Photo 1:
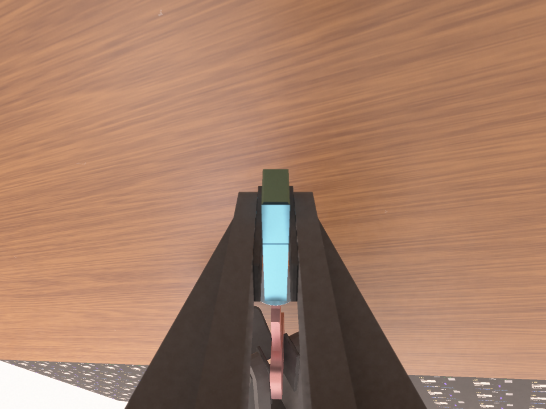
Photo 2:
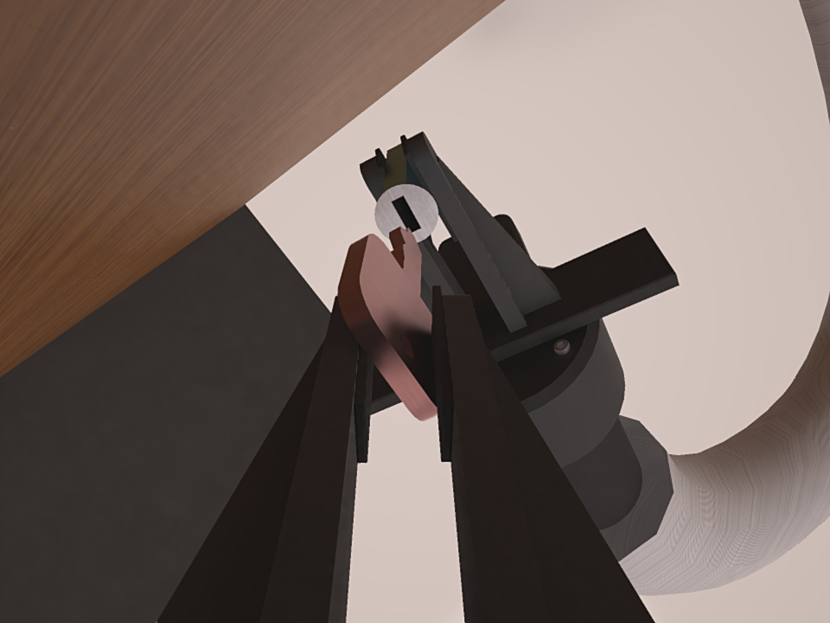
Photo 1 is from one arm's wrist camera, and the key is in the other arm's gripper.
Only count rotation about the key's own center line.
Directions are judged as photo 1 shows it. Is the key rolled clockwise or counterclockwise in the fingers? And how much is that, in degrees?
30.7° clockwise
